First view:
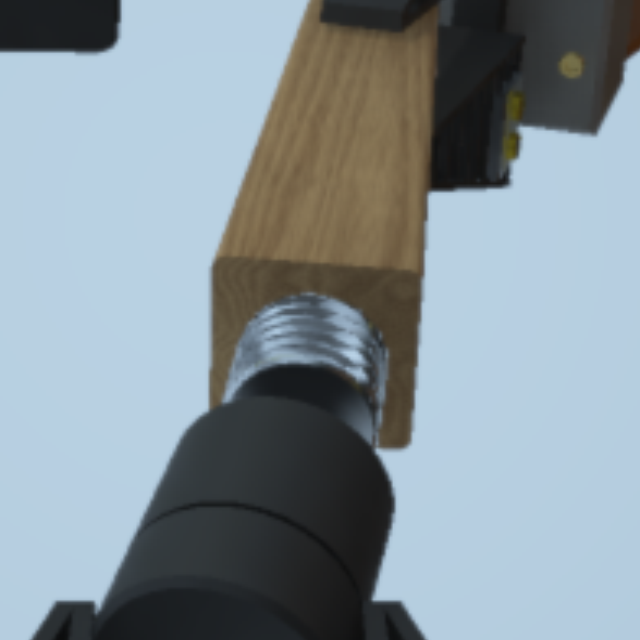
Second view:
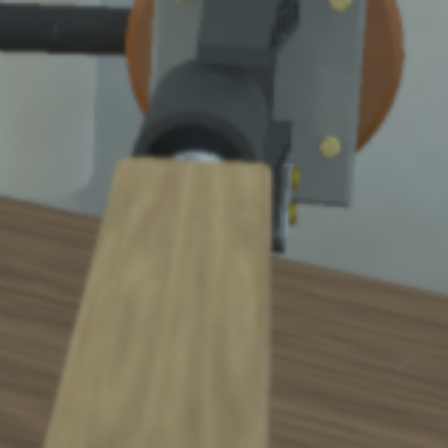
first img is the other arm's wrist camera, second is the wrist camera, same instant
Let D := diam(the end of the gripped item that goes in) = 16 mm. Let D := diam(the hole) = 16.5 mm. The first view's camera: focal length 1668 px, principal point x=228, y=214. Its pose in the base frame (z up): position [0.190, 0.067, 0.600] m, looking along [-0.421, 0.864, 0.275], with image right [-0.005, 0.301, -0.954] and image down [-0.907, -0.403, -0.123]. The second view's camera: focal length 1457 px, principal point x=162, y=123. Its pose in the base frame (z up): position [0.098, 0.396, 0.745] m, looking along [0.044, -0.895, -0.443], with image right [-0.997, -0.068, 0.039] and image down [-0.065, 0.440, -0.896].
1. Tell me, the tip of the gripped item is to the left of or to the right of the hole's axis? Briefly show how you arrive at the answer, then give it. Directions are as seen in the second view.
Tip at x=195, y=199, hole at x=193, y=171
Gap along the axis ≈ 12.3 mm
Pushed straight in, it lands at x=203, y=166
Its miss has a component of 8.4 px to the right
Scale that way ≈ 6.23 px/mm
Offset = 8.4 / 6.23 = 1.3 mm
Final answer: right

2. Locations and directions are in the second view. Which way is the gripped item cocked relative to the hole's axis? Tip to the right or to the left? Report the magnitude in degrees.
2° left

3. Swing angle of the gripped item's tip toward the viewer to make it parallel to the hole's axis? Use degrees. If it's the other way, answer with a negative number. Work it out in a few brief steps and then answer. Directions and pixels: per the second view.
Tip at x=195, y=199
50 mm back along its center line: x=177, y=341
If it were straight, that would be at x=152, y=379
The difference has a component of 41.3 px toward the viewer
At about 7.1 px/mm, that's 41.3 / 7.1 = 5.8 mm
Its rear end leans asin(5.8 / 50) = 7° that way, so its tip points away from the viewer
Final answer: 7

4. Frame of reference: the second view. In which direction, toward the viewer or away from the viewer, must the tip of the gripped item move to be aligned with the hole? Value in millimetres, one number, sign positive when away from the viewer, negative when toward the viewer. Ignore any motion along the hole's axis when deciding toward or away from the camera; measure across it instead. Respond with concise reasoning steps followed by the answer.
The second view: tip at x=195, y=199, hole at x=193, y=171
The first view: tip at x=299, y=427, hole at x=281, y=492
Let g be the gap along the axis, d the offset away from the second view's camera, and s the offset to the right in the second view
s ≈ 1.3 mm
In the second view it looks 4.1 mm out along the axis: 0.43 g + 0.9 d - 0.01 s = 4.1
In the first view it looks 6.5 mm out along the axis: 0.64 g + 0.33 d - 0.7 s = 6.5
Solving: g = 12.2 mm, d = -1.3 mm
Final answer: 1.3
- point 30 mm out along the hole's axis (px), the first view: x=343, y=321
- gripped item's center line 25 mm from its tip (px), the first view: x=322, y=307
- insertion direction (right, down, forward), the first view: [-0.25, 0.46, -0.85]
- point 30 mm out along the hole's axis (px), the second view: x=171, y=259
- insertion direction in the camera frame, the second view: [0.12, -0.39, 0.91]
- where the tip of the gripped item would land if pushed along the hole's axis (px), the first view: x=270, y=503

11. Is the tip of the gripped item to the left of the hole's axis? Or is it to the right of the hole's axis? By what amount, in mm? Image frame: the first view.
0.6 mm left
